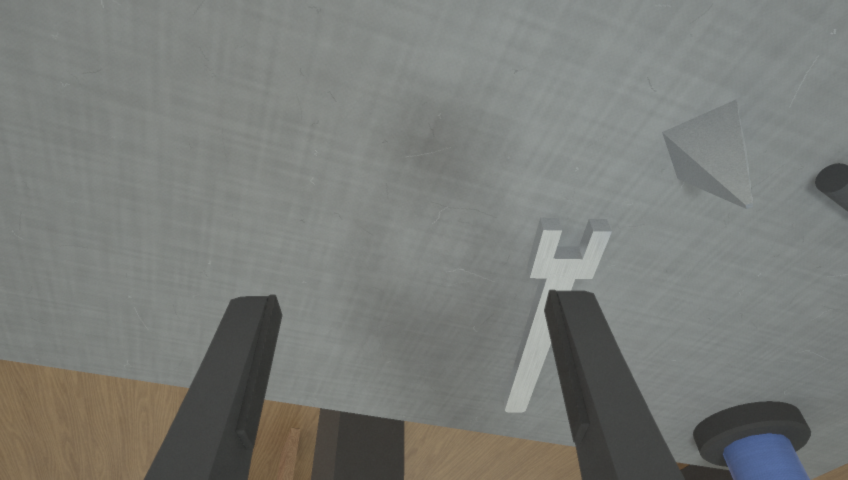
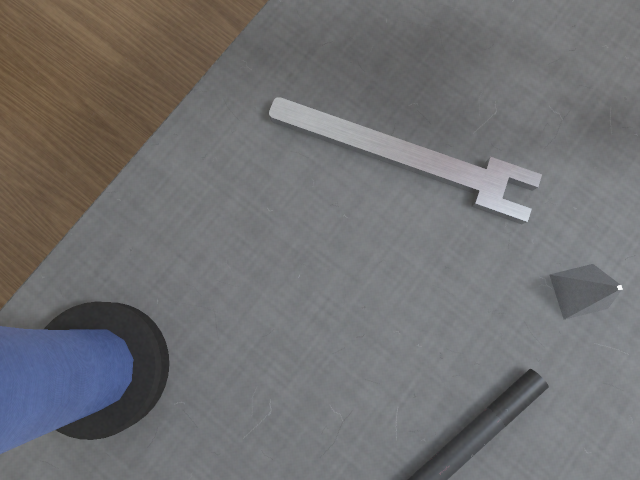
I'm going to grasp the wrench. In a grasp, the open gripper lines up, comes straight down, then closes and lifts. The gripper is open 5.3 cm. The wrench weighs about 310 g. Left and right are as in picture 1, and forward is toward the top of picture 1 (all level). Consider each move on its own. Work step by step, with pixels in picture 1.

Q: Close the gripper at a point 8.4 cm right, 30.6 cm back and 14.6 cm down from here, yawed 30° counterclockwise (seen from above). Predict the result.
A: Open fingertips: [492, 404] and [553, 387]
Their height above the table: 0.2 cm
Way in: clear.
The fingers overlap it by 0.8 cm from their tips.
Width at the pads: 2.3 cm
Once gripped, the pads press on it about 15° from head-on.
Weight: about 310 g
Center of mass: [541, 325], 10.2 cm horizontally from the middle of where it's gripped
That's more twist than the pads can resist.
Answer: It swings in the fingers, since they grip too far from its center of mass.

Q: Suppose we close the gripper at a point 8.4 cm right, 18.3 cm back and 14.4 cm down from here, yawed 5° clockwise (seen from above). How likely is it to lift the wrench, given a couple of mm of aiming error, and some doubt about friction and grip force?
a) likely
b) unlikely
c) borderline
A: Open fingertips: [507, 300] and [588, 303]
Their height above the table: 0.5 cm
Way in: clear.
The fingers overlap it by 0.5 cm from their tips.
Width at the pads: 1.6 cm
Once gripped, the pads press on it head-on.
Weight: about 310 g
Center of mass: [541, 325], 2.5 cm horizontally from the middle of where it's gripped
The pads can hold that.
Answer: a

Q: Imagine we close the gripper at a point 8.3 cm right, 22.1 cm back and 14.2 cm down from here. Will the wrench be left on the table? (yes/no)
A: Open fingertips: [499, 339] and [576, 338]
Their height above the table: 0.6 cm
Way in: clear.
The fingers overlap it by 0.4 cm from their tips.
Width at the pads: 1.6 cm
Once gripped, the pads press on it head-on.
Weight: about 310 g
Center of mass: [541, 325], 1.3 cm horizontally from the middle of where it's gripped
The pads can hold that.
Answer: no

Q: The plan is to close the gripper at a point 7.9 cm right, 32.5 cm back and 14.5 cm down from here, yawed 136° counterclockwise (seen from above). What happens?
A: Open fingertips: [492, 397] and [533, 417]
Their height above the table: 0.3 cm
Way in: clear.
The fingers overlap it by 0.7 cm from their tips.
They only catch its edge, so the first finger pushes it aside.
Answer: A finger catches its edge, and pushes it aside.

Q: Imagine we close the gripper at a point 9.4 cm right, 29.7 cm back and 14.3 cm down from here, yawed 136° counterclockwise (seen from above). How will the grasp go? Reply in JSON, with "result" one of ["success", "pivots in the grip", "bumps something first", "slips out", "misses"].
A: Open fingertips: [515, 381] and [556, 404]
Their height above the table: 0.6 cm
Way in: a finger hits the wrench at [511, 387].
Answer: {"result": "bumps something first"}
